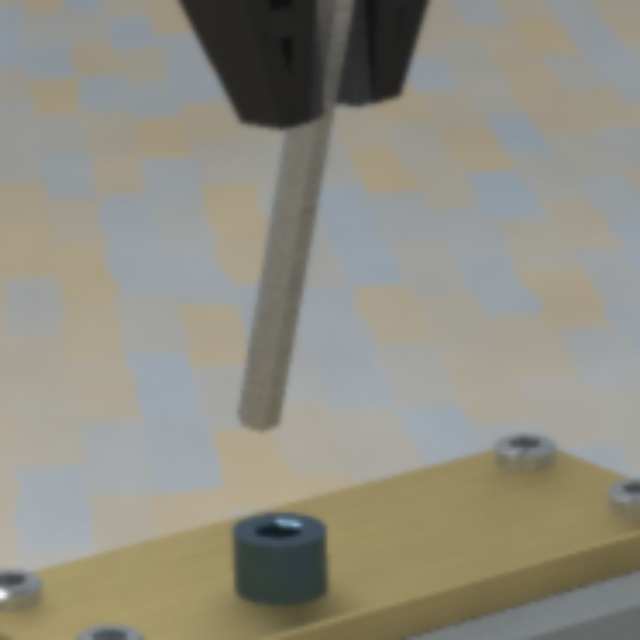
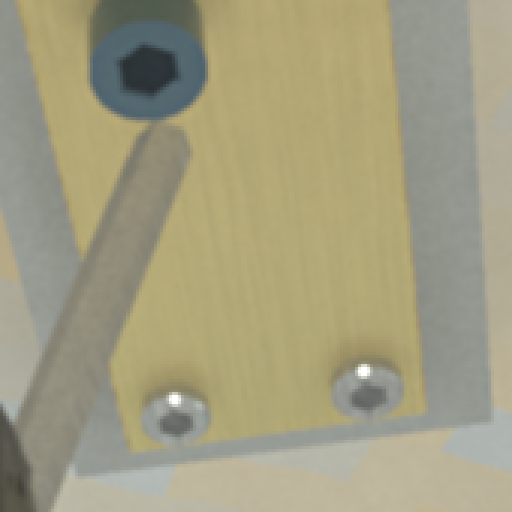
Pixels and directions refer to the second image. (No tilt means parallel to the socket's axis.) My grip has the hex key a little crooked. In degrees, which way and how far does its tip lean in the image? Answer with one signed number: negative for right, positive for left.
-17°
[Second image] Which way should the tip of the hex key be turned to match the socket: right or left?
Left
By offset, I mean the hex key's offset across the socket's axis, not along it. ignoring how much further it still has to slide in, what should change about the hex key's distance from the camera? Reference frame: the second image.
make it farther
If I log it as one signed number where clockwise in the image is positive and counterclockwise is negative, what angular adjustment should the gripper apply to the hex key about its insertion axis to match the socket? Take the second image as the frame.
7°
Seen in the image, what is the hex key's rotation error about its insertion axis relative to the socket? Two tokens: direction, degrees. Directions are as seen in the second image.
anticlockwise 7
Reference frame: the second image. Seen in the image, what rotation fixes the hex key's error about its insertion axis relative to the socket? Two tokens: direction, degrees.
clockwise 7
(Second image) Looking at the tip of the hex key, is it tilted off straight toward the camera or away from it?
Toward
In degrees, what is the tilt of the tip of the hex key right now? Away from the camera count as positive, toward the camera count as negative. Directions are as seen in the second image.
-3°
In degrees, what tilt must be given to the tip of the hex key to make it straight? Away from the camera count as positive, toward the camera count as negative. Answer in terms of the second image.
+3°
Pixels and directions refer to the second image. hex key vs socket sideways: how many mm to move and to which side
1.1 mm, left
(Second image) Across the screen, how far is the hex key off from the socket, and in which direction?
1.1 mm to the right
